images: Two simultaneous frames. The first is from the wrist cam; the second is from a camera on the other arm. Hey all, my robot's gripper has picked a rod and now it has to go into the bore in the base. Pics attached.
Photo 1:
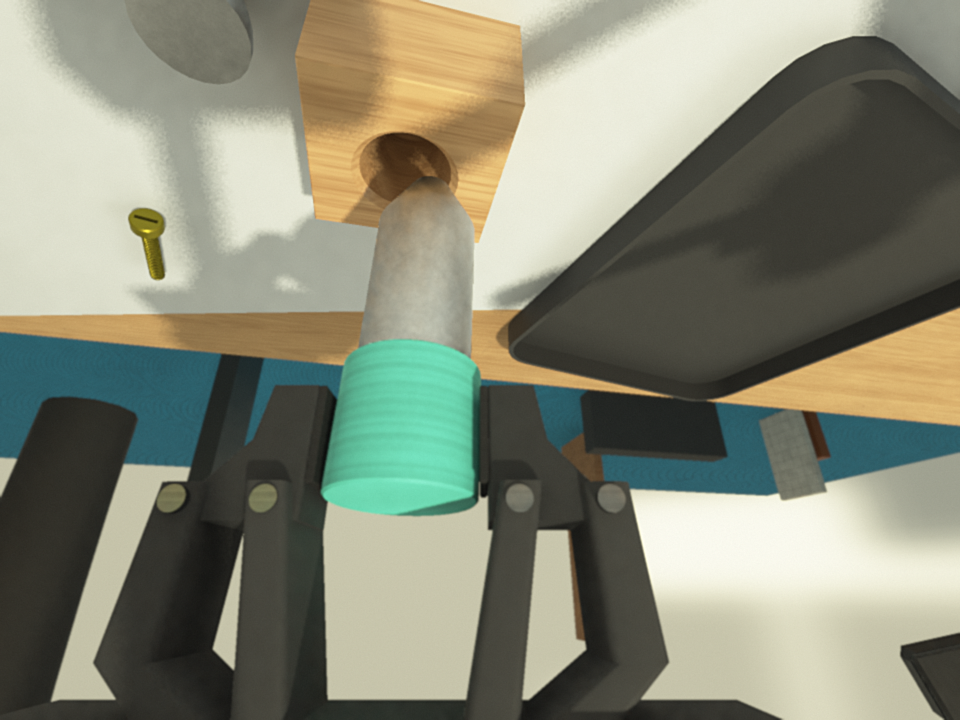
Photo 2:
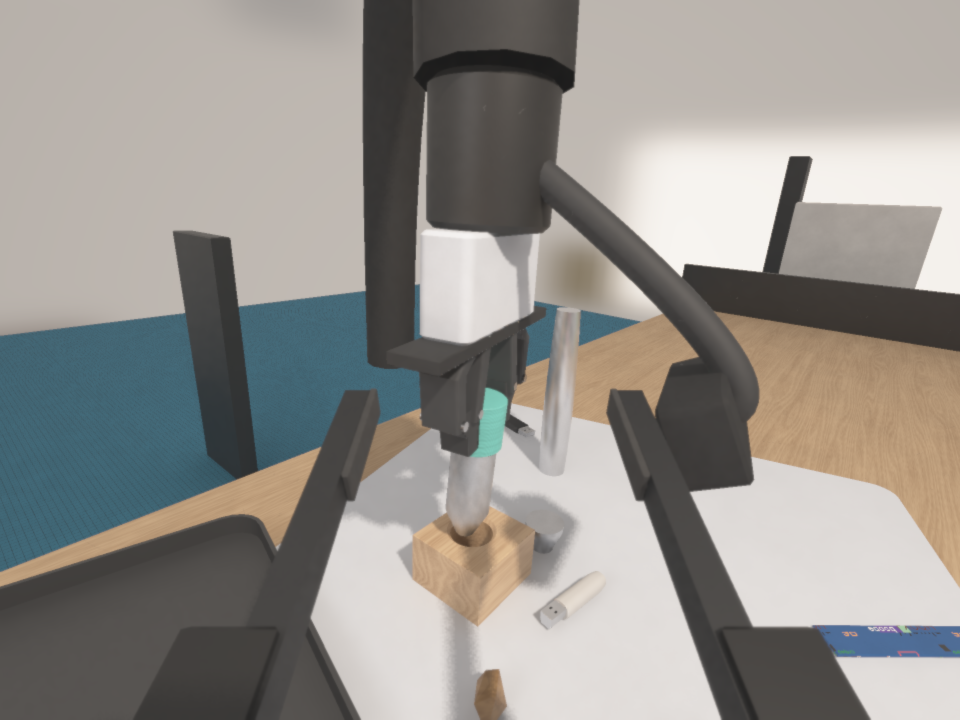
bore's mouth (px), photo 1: (405, 177)
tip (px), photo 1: (430, 192)
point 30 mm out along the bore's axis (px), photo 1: (396, 266)
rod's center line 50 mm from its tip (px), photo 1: (415, 350)
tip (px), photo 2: (464, 530)
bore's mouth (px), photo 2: (471, 529)
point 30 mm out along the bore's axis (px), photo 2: (473, 485)
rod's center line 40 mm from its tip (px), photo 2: (471, 469)
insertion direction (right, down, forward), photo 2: [-0.05, 0.95, 0.32]
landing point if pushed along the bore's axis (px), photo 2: (464, 536)
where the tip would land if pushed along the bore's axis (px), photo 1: (431, 180)
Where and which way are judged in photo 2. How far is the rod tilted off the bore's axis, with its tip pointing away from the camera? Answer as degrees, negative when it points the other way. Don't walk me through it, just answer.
1
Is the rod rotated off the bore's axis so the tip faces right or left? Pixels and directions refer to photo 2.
left
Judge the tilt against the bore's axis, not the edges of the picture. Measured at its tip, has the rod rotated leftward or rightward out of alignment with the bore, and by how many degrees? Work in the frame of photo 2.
Leftward, 3°
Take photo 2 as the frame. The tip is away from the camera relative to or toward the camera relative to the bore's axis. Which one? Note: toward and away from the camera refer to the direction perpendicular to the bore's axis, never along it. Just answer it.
toward
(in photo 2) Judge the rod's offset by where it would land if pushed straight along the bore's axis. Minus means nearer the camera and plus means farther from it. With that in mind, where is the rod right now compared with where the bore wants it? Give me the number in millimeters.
-6.0 mm
